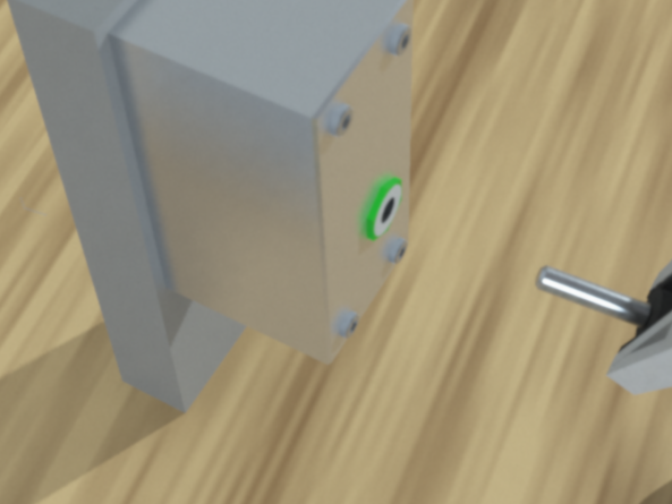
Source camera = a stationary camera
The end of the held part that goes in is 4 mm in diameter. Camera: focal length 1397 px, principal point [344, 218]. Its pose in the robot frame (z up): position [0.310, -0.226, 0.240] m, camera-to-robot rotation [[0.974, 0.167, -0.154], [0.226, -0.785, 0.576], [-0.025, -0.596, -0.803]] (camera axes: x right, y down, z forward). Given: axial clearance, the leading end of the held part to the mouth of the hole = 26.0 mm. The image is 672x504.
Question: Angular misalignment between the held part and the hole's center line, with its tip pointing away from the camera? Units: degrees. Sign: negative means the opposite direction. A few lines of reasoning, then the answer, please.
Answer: If it were straight, the held part would be seen about 80° from end-on
It's seen about 101° from end-on
Its back end leans 101 - 80 = 21° away from the camera, so its tip points toward the camera
Answer: -21
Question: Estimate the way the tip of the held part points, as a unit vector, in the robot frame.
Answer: [-0.96, 0.04, 0.27]
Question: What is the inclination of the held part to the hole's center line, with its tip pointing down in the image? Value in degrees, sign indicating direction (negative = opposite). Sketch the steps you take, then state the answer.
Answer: Tip at [538, 275]
10 mm back along its center line: [599, 298]
If it were straight, that would be at [599, 302]
The difference has a component of 3.2 px up in the image
At about 6.64 px/mm, that's 3.2 / 6.64 = 0.5 mm
Its back end leans asin(0.5 / 10) = 3° that way, so its tip points down in the image
Answer: 3
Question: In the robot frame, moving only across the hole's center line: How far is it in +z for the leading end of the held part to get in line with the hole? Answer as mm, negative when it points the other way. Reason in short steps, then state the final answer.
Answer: Move down in the image ≈ -0.1 mm, along [-0.23, -0.80, -0.55]
Move away from the camera ≈ 0.2 mm, along [0.16, 0.53, -0.83]
z: -0.1 × -0.55 + 0.2 × -0.83 = -0.1 mm
Answer: -0.1
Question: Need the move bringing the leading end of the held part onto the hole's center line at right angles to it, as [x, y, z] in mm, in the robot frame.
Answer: [0.0, 0.1, -0.1]
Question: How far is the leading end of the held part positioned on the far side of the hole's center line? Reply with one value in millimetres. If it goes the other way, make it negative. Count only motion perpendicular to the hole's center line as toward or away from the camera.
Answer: -0.2
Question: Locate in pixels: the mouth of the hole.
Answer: [387, 210]
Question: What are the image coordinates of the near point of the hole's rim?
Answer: [384, 208]
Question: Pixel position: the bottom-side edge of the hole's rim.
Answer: [382, 223]
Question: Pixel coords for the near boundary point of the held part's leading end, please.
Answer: [540, 276]
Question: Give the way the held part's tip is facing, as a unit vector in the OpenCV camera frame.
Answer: [-0.94, -0.35, -0.05]
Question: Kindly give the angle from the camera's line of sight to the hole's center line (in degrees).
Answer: 73°
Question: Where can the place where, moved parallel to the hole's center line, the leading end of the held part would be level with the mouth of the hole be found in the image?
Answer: [387, 210]
